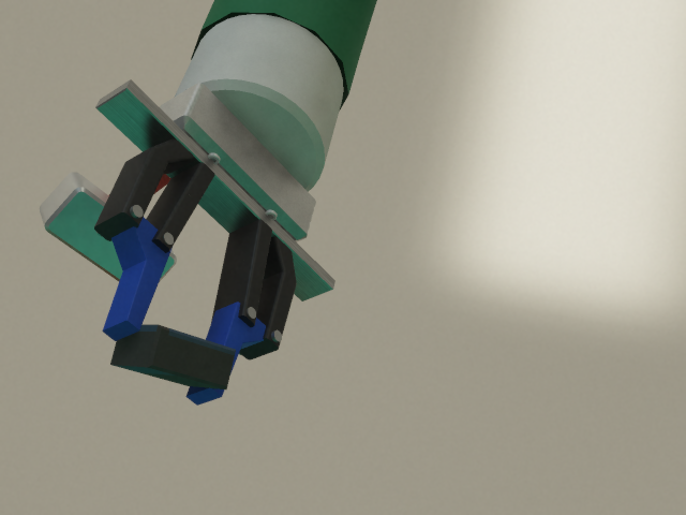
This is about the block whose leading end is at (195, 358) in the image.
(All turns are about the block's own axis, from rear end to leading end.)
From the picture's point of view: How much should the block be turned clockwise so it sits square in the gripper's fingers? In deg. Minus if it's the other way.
+20
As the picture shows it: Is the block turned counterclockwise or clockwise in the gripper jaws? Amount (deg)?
counterclockwise, 20°
